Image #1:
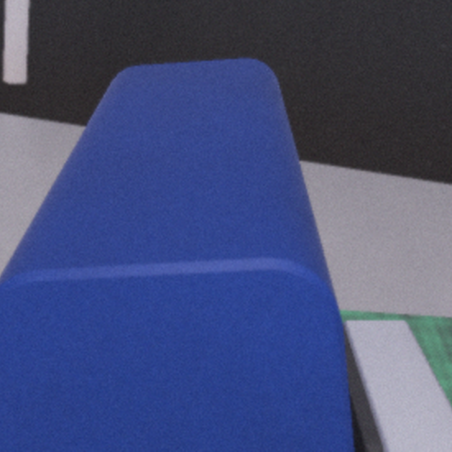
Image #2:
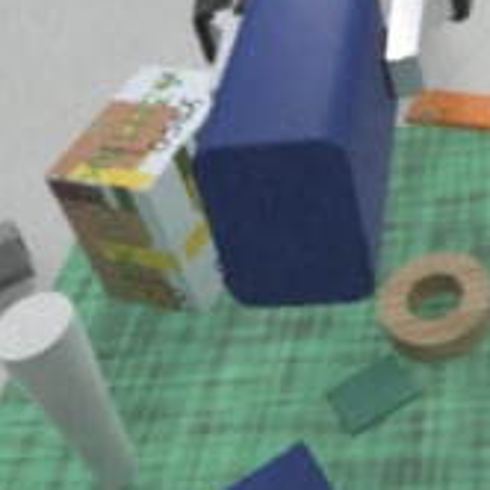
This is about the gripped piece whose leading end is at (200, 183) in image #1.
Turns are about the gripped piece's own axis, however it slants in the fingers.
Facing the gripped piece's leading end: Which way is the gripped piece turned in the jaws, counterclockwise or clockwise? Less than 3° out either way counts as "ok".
clockwise
